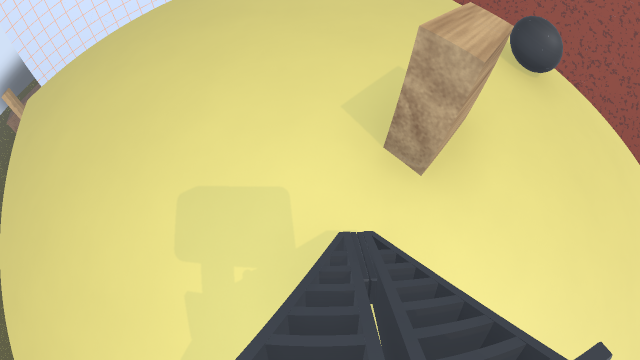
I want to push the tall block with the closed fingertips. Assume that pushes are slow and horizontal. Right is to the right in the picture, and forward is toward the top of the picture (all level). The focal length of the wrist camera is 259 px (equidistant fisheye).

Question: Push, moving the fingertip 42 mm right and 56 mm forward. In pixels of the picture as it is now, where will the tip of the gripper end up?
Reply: [425, 135]

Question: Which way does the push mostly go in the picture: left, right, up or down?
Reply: up

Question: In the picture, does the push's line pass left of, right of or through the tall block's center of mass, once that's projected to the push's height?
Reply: Through it

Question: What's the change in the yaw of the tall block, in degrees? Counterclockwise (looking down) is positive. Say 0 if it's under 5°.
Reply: 0
